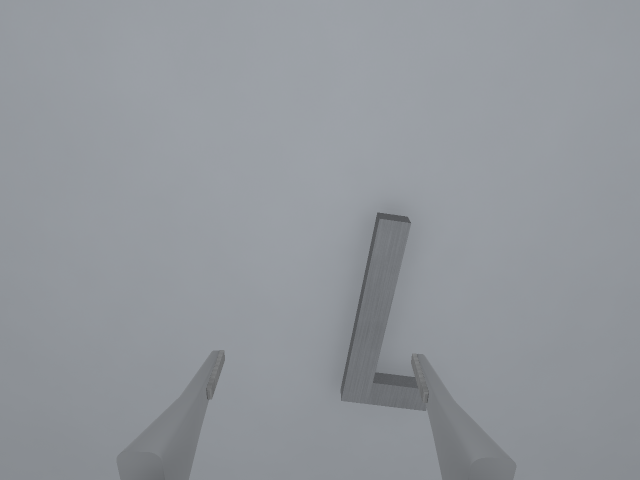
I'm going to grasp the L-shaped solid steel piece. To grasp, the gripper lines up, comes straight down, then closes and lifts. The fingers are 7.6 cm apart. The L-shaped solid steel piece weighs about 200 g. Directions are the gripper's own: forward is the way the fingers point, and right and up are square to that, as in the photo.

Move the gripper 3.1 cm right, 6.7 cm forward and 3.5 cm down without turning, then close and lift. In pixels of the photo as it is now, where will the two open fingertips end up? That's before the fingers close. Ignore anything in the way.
(306, 333) and (437, 335)

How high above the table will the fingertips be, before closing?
0.6 cm

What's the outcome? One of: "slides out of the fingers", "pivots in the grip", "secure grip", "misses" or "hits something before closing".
secure grip
